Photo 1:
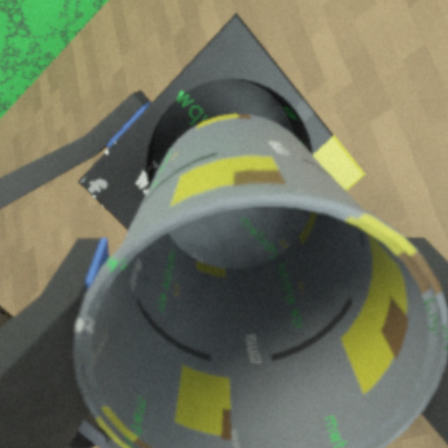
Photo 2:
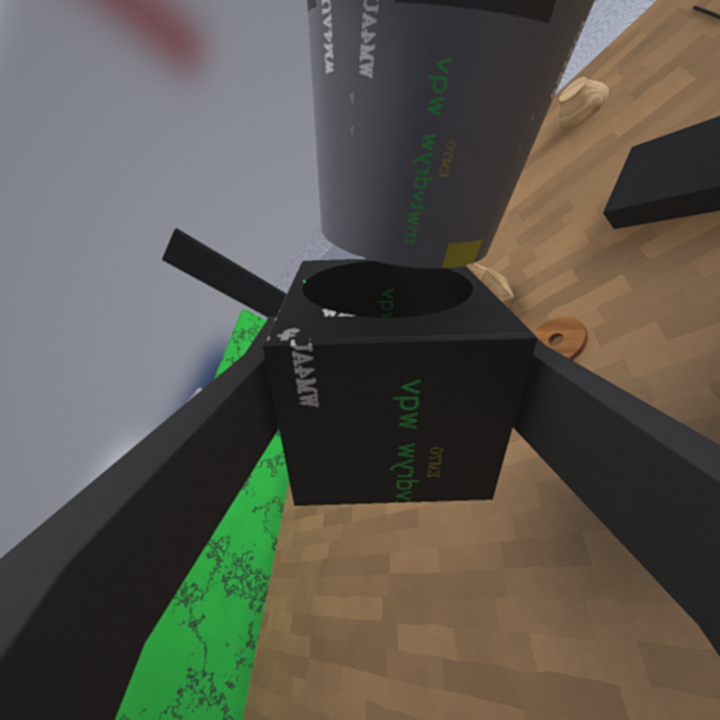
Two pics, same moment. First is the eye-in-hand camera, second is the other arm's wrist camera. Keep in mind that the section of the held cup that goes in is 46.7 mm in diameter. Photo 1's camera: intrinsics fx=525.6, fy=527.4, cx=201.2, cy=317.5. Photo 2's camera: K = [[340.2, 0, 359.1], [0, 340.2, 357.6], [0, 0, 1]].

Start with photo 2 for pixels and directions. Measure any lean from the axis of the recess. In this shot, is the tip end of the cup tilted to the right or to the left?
It's tilted to the left.
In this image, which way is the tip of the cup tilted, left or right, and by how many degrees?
Left, 7 degrees
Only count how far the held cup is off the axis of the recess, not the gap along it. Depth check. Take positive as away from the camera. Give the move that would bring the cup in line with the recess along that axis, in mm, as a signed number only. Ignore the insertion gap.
+2.6
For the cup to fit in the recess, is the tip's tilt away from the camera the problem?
Yes
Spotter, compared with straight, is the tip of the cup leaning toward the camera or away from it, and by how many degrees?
Away from the camera, 7°
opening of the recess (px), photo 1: x=229, y=170
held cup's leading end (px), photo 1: x=235, y=198
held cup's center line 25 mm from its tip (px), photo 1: x=240, y=236
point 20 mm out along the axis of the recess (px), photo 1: x=234, y=182
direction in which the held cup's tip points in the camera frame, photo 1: [0.00, -0.56, 0.83]
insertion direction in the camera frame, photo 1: [-0.01, -0.41, 0.91]
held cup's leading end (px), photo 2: x=404, y=233
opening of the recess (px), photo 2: x=386, y=283
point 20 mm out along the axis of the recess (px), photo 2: x=387, y=214
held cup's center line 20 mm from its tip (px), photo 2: x=418, y=151
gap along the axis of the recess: 15.4 mm
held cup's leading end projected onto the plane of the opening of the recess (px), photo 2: x=402, y=286
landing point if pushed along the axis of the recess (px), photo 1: x=232, y=188
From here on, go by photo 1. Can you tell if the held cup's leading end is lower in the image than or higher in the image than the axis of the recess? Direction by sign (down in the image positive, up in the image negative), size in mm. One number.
5.5
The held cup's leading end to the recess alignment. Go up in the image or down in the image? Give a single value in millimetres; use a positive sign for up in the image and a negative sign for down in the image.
5.5
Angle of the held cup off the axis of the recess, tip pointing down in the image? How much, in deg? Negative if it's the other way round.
-10
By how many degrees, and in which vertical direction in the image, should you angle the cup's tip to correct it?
10° down
